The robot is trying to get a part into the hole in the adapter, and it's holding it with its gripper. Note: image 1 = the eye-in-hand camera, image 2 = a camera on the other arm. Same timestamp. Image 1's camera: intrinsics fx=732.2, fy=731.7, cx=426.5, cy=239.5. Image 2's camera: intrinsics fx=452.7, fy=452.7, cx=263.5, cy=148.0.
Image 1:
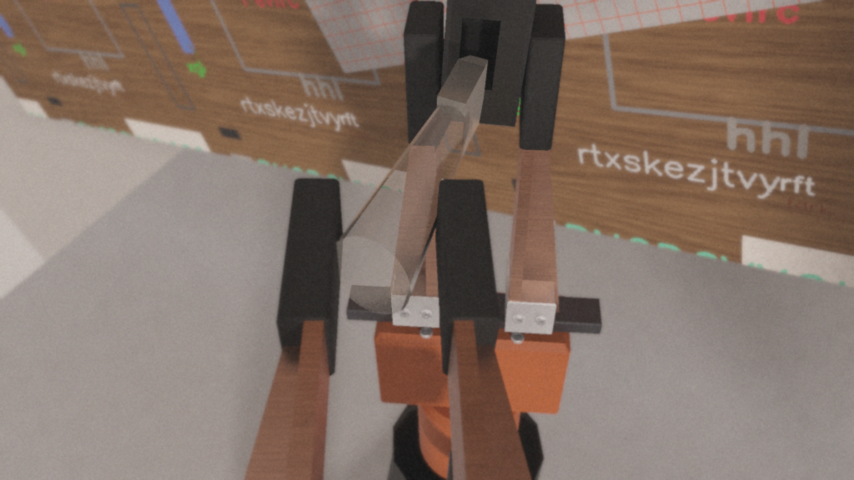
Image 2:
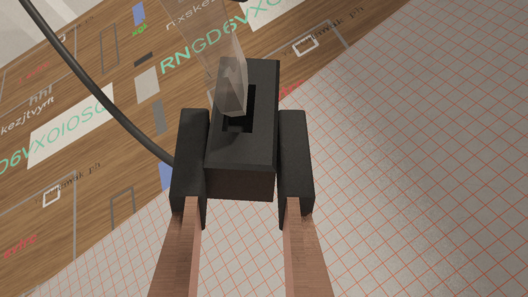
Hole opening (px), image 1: [477, 55]
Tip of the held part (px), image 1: [477, 77]
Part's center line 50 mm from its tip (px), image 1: [401, 219]
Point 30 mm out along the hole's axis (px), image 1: [471, 132]
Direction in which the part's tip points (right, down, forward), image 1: [0.37, -0.74, 0.57]
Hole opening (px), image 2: [239, 106]
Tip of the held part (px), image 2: [240, 100]
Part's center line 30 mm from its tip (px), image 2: [206, 26]
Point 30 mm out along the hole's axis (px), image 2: [239, 32]
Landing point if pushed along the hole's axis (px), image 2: [240, 112]
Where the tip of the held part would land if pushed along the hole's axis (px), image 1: [478, 63]

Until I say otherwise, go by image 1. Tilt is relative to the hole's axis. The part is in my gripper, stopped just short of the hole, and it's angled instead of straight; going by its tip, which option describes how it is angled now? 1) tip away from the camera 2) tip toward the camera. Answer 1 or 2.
2

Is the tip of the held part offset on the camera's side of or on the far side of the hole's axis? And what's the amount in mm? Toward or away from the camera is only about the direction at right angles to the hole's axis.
Far side, 2.5 mm

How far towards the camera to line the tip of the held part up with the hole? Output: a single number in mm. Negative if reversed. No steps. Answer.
+2.5

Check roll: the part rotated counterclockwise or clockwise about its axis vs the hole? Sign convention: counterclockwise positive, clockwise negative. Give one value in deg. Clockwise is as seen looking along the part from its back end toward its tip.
0

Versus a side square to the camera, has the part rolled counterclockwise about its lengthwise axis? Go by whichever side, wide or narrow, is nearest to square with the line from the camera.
Yes

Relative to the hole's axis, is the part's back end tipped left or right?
Left

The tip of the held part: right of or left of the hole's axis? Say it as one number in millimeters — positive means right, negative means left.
+0.3

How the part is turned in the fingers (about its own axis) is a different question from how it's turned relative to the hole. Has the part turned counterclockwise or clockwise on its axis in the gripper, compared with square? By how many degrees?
Counterclockwise, 1°
